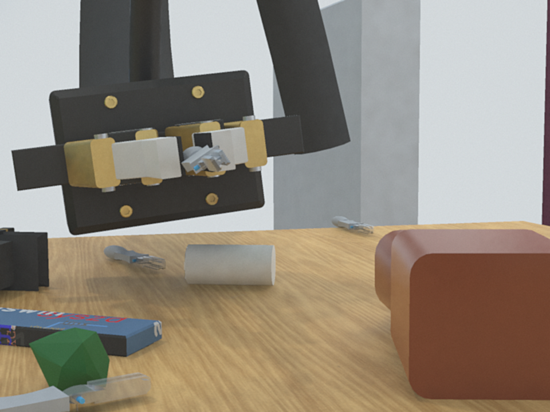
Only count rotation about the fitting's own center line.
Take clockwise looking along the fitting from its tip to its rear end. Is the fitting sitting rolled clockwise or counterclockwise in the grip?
Counterclockwise
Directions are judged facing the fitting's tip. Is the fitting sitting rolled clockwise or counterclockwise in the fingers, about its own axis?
Counterclockwise
